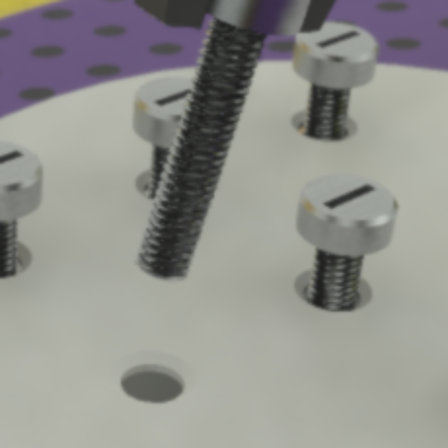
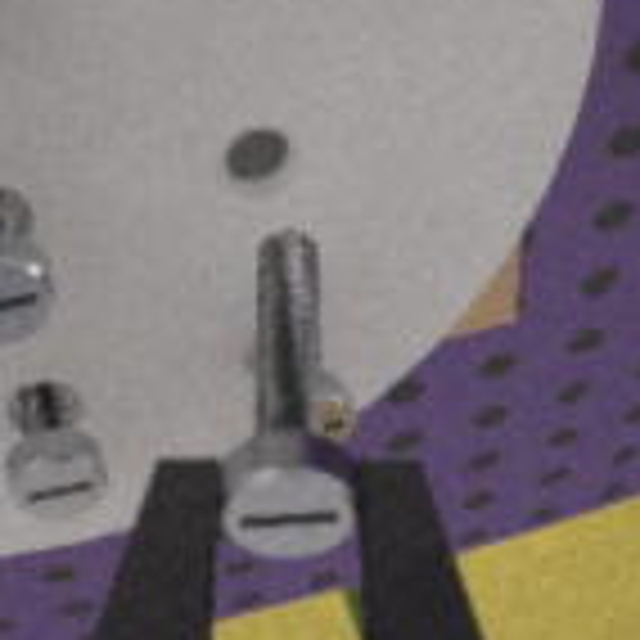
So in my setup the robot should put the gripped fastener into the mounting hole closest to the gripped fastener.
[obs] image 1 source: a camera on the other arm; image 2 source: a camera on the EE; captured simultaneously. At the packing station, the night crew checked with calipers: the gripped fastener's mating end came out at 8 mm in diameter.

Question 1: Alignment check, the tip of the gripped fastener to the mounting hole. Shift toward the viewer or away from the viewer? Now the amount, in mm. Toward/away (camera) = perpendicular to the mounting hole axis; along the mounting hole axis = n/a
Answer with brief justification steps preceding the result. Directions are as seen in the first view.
The first view: tip at (160, 268), mounting hole at (153, 376)
The second view: tip at (288, 251), mounting hole at (259, 162)
Let g be the gap along the axis, d the offset away from the first view's camera, and s the offset to the right in the first view
s ≈ -0.4 mm
In the first view it looks 15.2 mm out along the axis: 0.8 g + 0.61 d = 15.2
In the second view it looks -1.0 mm across the axis (right is positive): -0.84 d - 0.54 s = -1.0
Solving: g = 17.9 mm, d = 1.4 mm
So: Toward, 1.4 mm

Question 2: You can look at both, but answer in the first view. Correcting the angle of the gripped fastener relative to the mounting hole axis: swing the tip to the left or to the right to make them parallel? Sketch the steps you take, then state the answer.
Tip at (160, 268)
30 mm back along its center line: (225, 68)
If it were straight, that would be at (179, 73)
The difference has a component of 46.3 px to the right
At about 7.69 px/mm, that's 46.3 / 7.69 = 6.0 mm
Its back end leans asin(6.0 / 30) = 12° that way, so its tip points to the left
So: Right

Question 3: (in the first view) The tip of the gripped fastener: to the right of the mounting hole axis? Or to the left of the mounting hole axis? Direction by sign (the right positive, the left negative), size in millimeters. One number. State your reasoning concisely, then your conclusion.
Tip at (160, 268), mounting hole at (153, 376)
Gap along the axis ≈ 18.0 mm
Pushed straight in, it lands at (151, 370)
Its miss has a component of 2.5 px to the left
Scale that way ≈ 6.79 px/mm
Offset = 2.5 / 6.79 = 0.4 mm
So: -0.4

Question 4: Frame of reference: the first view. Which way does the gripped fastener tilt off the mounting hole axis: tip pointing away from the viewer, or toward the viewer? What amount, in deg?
Toward, 9°
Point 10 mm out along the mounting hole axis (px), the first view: (158, 320)
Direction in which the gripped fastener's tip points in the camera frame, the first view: [-0.28, 0.83, 0.49]
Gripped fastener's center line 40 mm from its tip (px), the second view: (288, 493)
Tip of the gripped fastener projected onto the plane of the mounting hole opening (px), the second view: (255, 170)
